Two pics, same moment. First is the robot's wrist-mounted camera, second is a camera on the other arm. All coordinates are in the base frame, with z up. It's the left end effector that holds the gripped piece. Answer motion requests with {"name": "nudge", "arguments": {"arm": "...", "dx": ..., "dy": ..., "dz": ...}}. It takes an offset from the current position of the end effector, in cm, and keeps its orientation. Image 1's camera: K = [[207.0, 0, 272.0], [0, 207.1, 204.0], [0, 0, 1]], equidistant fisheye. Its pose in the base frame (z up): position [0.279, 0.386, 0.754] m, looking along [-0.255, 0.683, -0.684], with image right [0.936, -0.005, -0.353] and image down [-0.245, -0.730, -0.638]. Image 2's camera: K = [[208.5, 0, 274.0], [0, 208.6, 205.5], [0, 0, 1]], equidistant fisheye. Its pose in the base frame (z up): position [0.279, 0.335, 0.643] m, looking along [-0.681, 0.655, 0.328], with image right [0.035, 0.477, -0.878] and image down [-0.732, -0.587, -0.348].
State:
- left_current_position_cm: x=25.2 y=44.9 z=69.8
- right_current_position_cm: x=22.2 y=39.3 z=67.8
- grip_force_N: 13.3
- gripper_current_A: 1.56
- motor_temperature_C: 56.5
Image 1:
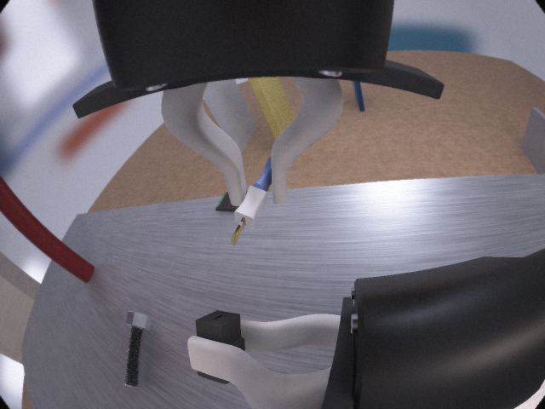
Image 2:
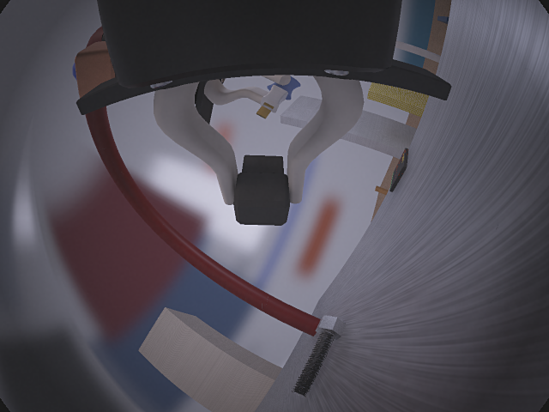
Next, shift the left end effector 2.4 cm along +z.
{"name": "nudge", "arguments": {"arm": "left", "dx": 0.0, "dy": 0.0, "dz": 2.4}}
